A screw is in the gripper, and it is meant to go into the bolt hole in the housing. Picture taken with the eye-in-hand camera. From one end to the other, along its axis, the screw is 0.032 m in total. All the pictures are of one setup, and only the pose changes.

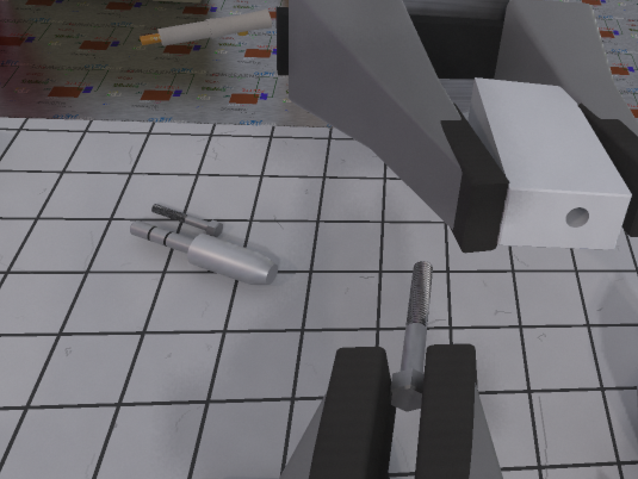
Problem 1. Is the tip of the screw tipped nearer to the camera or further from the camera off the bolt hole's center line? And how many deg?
2° nearer
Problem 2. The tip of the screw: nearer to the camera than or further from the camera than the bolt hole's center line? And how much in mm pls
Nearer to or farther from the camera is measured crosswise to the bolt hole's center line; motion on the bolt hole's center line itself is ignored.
1 mm further
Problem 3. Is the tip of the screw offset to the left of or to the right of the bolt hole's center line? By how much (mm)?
33 mm left

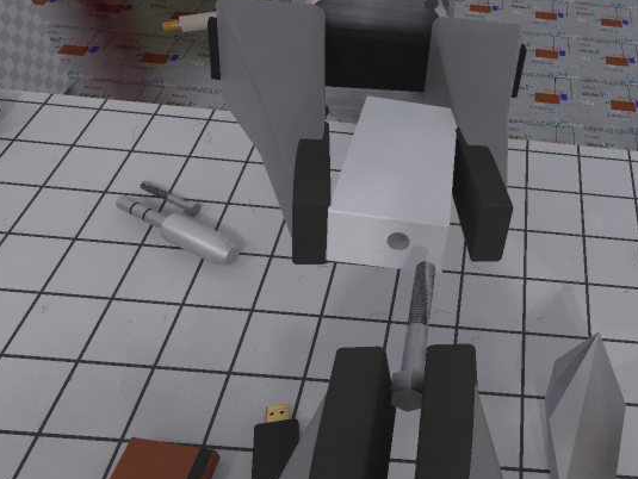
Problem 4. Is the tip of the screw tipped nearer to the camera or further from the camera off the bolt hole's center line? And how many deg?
2° nearer
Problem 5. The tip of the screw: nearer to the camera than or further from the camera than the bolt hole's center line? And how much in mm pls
3 mm nearer
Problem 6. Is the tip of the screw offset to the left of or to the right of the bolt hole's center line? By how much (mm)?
6 mm right

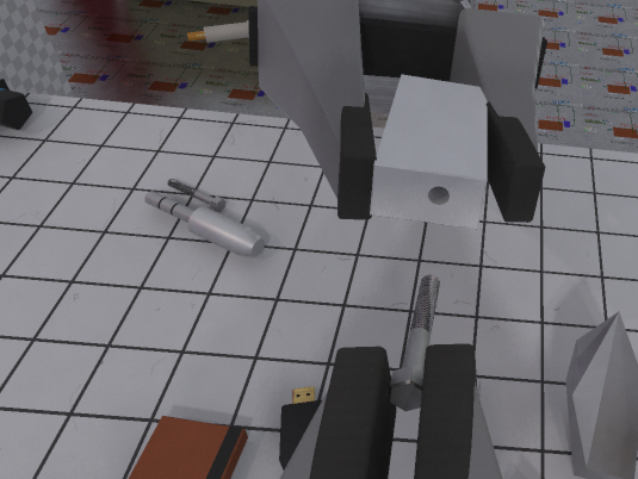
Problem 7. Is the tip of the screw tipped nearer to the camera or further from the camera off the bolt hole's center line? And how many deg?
3° further
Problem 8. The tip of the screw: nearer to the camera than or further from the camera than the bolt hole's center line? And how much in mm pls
6 mm further

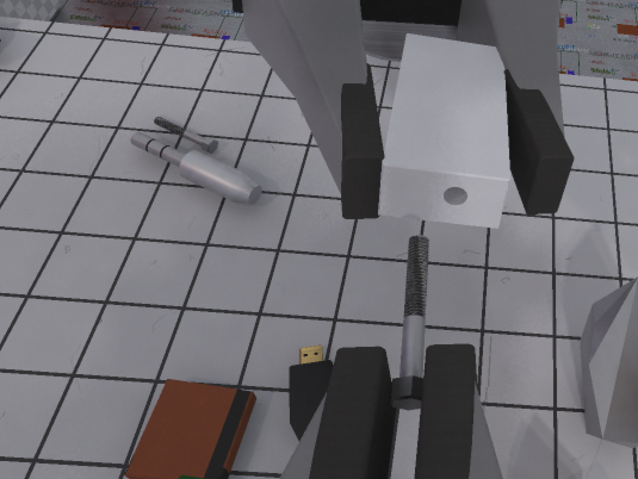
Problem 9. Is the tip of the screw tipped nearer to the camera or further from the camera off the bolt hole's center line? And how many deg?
14° nearer
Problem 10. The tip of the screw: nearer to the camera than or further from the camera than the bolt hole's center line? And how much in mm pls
2 mm further
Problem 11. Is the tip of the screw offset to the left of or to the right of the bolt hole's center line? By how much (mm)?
7 mm left

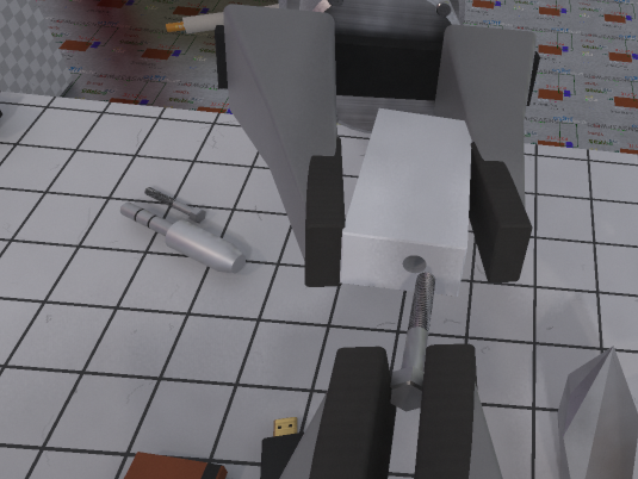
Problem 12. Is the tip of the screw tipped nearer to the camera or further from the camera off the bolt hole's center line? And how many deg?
5° further
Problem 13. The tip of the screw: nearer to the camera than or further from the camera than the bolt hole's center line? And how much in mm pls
1 mm nearer
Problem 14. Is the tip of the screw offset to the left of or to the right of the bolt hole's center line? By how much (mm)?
3 mm right
